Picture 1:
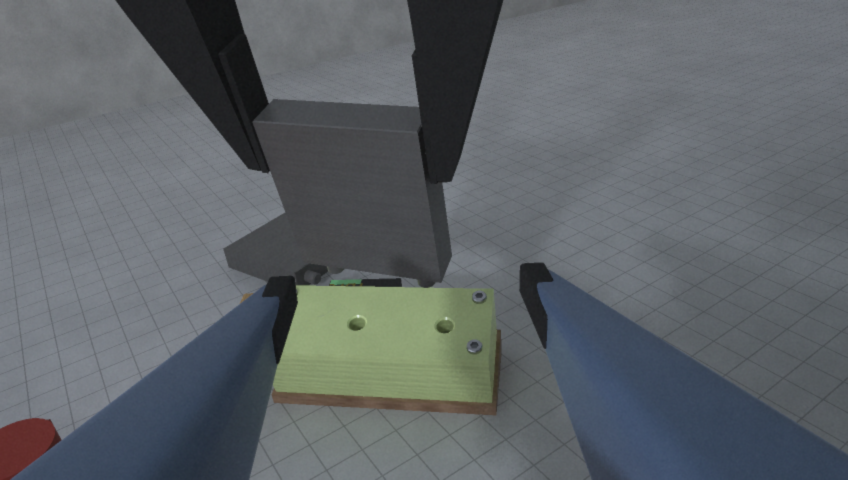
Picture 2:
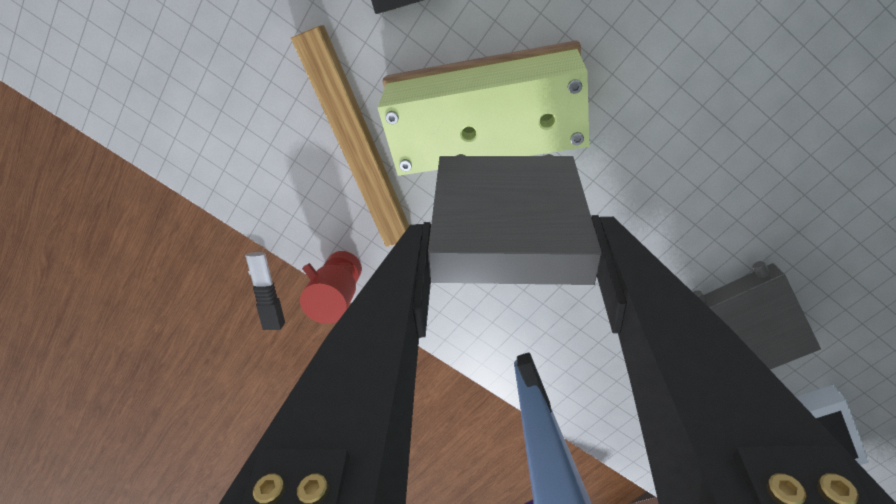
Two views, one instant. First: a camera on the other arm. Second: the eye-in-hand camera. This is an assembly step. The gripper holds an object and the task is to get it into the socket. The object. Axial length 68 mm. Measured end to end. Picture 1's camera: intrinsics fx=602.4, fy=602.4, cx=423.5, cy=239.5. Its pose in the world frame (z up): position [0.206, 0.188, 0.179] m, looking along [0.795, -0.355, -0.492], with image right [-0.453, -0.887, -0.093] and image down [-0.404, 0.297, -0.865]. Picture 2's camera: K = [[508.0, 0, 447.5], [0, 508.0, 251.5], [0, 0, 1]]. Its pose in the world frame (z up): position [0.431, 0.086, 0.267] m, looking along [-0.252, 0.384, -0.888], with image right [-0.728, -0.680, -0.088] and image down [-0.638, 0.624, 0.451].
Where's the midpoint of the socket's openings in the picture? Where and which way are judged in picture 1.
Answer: x=400, y=324
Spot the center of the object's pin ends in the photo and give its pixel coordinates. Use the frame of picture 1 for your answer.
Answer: x=380, y=275
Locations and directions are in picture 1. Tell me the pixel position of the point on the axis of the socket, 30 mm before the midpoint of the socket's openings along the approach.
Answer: x=387, y=271
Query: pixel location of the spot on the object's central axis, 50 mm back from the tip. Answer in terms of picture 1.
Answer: x=353, y=165
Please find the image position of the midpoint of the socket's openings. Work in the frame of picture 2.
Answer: x=507, y=127
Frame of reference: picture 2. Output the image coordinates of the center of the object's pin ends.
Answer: x=504, y=160
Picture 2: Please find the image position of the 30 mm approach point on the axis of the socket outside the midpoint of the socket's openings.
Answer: x=510, y=160
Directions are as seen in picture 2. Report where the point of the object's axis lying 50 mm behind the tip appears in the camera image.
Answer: x=510, y=233
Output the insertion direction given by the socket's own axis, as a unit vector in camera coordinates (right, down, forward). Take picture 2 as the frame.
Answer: [0.05, -0.64, 0.77]
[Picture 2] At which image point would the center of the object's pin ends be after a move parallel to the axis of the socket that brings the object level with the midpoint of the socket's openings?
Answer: x=501, y=129
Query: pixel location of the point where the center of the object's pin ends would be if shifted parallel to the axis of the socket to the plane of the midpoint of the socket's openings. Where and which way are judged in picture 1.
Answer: x=393, y=324
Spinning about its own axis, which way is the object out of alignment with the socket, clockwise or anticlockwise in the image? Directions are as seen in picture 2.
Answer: It's out clockwise.
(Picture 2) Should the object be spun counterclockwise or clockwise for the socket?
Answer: Counterclockwise
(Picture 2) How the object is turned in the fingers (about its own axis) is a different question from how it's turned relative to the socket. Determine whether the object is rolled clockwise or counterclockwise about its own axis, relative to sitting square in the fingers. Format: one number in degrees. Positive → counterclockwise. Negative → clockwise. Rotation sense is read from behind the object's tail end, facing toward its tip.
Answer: -3
